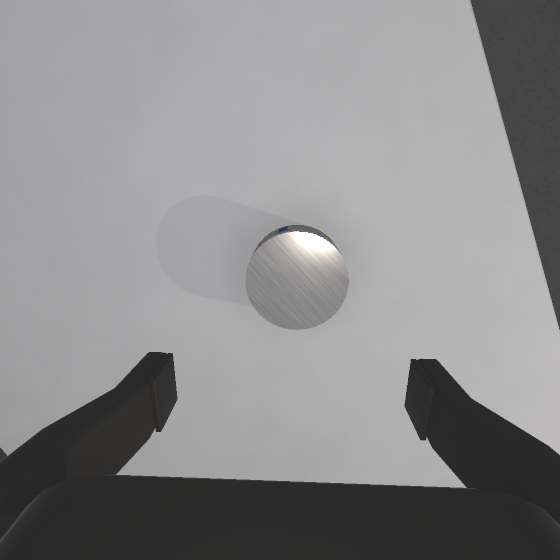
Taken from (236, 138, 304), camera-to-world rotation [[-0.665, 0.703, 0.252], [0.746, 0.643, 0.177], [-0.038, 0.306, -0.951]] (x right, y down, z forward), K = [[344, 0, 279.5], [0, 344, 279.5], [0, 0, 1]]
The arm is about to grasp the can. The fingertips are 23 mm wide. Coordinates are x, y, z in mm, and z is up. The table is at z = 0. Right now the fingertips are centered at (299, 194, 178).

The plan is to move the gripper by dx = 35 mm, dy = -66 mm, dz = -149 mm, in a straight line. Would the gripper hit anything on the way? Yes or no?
Yes

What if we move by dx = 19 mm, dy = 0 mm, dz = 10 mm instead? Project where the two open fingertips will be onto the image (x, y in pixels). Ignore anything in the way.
(140, 420) and (378, 427)

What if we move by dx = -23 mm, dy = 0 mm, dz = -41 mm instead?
(226, 304) and (416, 308)

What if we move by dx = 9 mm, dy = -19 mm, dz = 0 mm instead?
(127, 363) and (359, 370)

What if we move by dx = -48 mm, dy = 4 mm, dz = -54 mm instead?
(265, 268) and (448, 270)

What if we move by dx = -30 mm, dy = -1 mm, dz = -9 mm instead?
(221, 320) and (452, 325)

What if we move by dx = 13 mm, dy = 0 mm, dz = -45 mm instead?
(188, 345) and (363, 349)

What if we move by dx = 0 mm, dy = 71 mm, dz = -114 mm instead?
(296, 346) and (423, 350)

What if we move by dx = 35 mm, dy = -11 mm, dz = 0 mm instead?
(110, 410) and (329, 417)
